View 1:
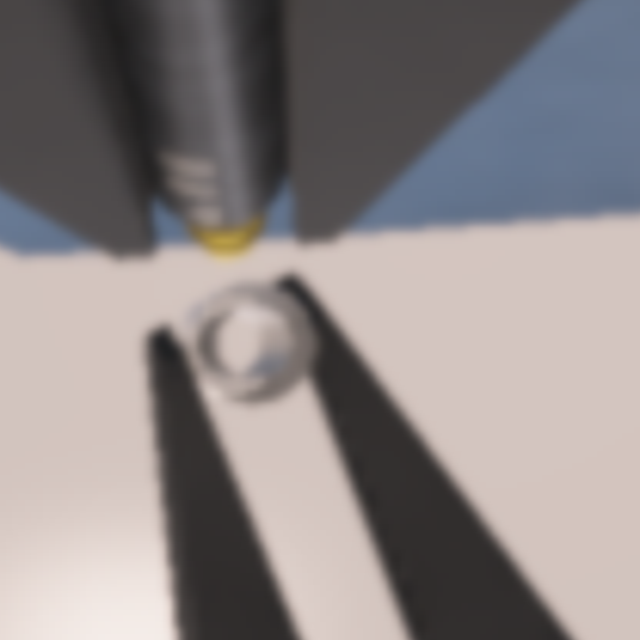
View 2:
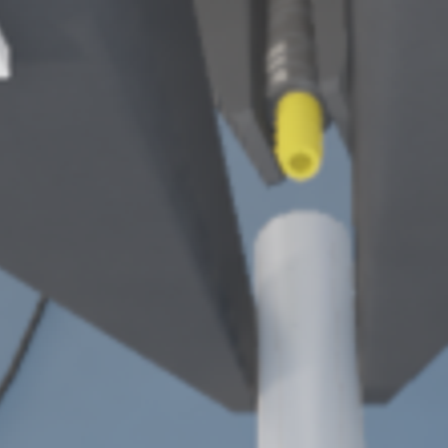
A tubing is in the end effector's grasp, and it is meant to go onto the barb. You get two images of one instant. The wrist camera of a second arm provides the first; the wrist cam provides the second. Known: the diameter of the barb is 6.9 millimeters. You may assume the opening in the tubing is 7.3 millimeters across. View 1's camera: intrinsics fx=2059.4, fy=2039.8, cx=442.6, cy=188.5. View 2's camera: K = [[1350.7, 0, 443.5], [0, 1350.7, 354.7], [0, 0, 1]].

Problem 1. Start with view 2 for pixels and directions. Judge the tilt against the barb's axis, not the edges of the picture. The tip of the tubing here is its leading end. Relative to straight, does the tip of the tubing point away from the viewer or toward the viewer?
toward
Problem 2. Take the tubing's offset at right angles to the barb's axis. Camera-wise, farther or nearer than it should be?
Nearer
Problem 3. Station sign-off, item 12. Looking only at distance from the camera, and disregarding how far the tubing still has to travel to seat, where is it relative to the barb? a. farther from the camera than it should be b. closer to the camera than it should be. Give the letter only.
b
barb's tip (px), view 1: (227, 229)
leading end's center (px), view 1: (254, 343)
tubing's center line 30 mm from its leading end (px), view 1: (233, 344)
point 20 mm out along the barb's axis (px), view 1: (237, 292)
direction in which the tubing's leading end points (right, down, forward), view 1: [0.17, -0.08, -0.98]
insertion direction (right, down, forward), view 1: [0.05, -0.32, -0.95]
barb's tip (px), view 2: (300, 162)
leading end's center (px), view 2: (303, 243)
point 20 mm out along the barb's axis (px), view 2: (302, 230)
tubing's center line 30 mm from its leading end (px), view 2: (310, 429)
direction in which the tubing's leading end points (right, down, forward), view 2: [-0.09, -0.77, 0.63]
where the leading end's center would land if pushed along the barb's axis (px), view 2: (300, 143)
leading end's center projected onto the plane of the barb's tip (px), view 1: (243, 260)
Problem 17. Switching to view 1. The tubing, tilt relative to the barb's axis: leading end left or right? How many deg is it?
right, 4°
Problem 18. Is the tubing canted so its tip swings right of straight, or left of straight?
Right
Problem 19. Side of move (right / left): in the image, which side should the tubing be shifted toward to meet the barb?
Left
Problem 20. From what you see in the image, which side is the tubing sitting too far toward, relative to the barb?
The right
